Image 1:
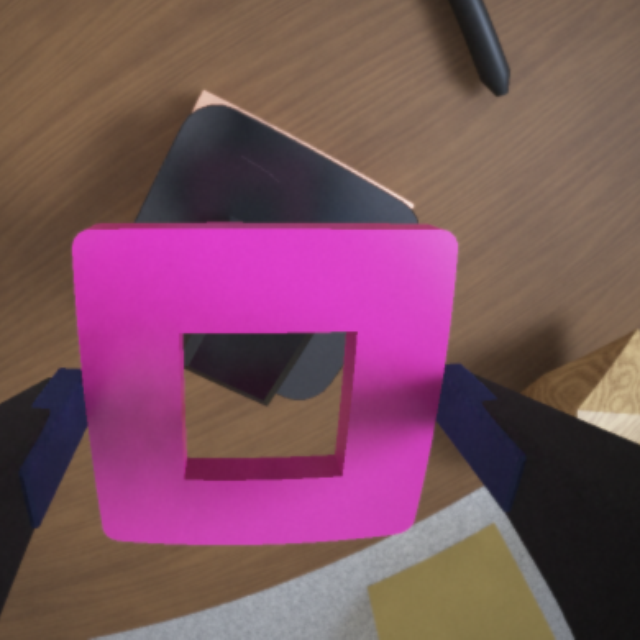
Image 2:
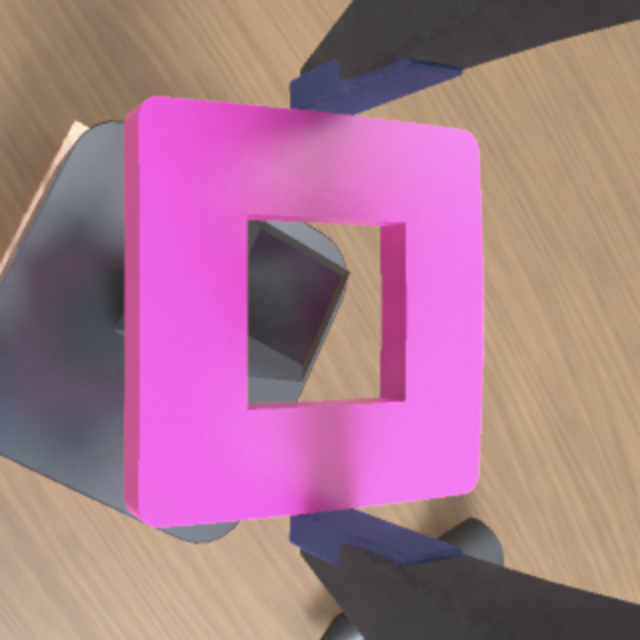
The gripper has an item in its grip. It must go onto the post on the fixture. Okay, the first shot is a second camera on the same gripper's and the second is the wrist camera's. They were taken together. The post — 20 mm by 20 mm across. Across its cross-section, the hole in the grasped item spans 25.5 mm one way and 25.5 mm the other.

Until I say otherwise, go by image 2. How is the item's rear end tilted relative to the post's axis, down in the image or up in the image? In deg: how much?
2° down
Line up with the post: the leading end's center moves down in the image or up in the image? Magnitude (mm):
2.6 mm up
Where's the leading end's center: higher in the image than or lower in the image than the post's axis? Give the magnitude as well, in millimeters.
2.6 mm lower
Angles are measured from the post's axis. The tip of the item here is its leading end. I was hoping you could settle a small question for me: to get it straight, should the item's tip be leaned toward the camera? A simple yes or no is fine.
No
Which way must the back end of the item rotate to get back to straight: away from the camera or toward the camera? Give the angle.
Toward the camera, 4°
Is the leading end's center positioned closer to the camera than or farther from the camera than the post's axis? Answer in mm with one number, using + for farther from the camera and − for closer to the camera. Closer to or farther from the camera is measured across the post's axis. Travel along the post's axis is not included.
-1.8
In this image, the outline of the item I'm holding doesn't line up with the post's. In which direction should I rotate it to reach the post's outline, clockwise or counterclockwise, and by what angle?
Clockwise, 27°.
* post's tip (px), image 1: [246, 350]
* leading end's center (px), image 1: [263, 392]
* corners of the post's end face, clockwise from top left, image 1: [227, 294], [306, 333], [263, 400], [188, 365]
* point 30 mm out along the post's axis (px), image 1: [247, 449]
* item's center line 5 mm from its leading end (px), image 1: [266, 407]
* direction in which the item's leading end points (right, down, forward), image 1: [0.00, -0.18, 0.98]
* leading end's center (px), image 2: [307, 311]
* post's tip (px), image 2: [282, 297]
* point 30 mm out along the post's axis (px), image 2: [377, 285]
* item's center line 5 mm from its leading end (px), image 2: [325, 311]
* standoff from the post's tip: 12.5 mm
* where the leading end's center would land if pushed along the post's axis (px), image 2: [273, 314]
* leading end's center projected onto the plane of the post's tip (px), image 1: [261, 358]
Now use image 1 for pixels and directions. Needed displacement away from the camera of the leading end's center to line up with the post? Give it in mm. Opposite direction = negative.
-1.8
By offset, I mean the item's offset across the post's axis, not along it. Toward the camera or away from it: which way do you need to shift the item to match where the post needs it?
Toward
